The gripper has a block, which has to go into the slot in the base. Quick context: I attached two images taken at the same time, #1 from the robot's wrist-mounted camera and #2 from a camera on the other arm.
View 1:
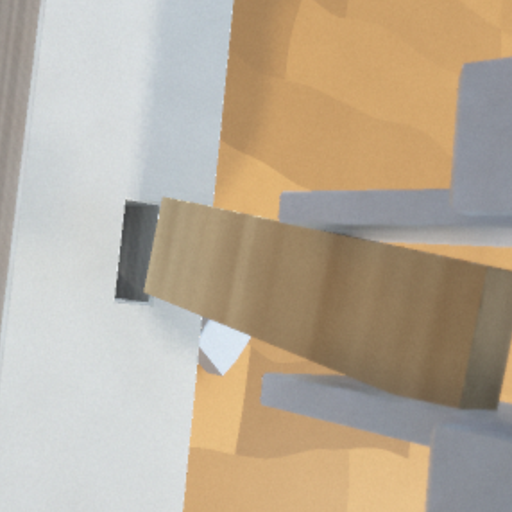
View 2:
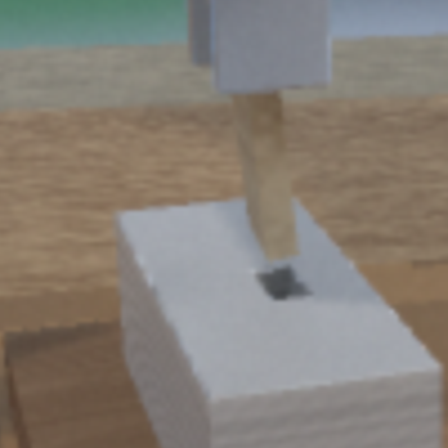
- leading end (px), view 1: (168, 246)
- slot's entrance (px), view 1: (139, 251)
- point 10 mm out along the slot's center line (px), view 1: (179, 254)
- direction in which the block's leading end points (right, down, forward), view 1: [-0.51, -0.12, 0.85]
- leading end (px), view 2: (273, 240)
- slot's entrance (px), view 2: (280, 282)
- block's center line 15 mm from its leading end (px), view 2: (264, 168)
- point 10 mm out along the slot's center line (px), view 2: (278, 231)
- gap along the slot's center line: 8.0 mm
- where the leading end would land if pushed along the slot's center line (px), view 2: (275, 280)
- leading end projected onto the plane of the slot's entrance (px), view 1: (136, 244)
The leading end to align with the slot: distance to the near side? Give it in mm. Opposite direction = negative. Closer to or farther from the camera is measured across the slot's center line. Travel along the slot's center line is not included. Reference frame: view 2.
0.8
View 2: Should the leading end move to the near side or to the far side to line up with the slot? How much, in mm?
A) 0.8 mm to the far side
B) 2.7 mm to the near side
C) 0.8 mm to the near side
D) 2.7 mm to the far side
C
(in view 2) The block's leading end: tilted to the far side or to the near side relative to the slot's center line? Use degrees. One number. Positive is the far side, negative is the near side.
9
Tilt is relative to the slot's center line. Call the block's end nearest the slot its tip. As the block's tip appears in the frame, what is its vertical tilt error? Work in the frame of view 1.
Tip tilted up
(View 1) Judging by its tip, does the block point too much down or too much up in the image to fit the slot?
up
